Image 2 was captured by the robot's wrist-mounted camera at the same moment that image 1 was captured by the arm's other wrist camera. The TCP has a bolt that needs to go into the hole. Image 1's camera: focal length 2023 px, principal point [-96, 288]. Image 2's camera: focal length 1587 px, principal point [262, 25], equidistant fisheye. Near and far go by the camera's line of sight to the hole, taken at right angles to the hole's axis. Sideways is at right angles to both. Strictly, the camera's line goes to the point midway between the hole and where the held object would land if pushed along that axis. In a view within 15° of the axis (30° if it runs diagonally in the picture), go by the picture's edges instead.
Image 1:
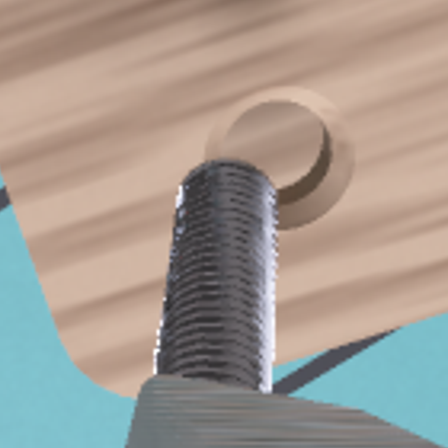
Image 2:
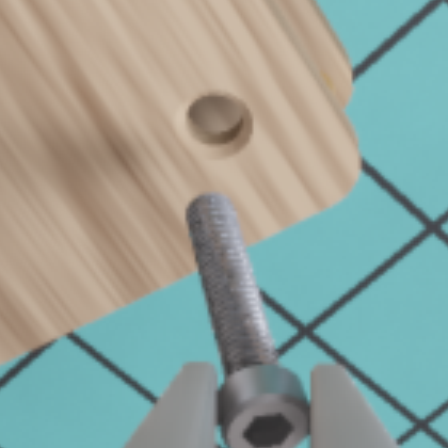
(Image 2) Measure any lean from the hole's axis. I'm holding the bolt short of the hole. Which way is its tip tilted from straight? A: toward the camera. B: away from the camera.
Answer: A
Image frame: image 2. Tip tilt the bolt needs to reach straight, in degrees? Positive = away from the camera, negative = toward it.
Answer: +5.6°
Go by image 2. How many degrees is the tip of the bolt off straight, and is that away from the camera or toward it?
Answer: 5.6°, toward the camera
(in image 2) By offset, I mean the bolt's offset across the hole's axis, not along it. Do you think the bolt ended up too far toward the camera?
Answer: No
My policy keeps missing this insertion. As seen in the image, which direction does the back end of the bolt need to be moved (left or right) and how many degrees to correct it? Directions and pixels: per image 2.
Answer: Left, 11.7 degrees
